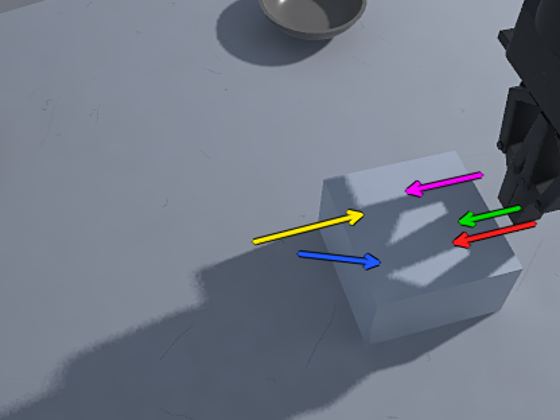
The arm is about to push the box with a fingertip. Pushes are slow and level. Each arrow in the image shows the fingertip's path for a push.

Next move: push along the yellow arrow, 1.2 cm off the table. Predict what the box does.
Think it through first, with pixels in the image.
The push goes from (254, 241) to (360, 214).
In the image, it goes mostly right.
The center of mass is at (412, 244). Projected to the push's height, it's at (409, 254).
The push's line passes above the center of mass.
Pushing right, above the center of mass, turns it clockwise.
Answer: It slides, and turns clockwise by about 15° (seen from above).
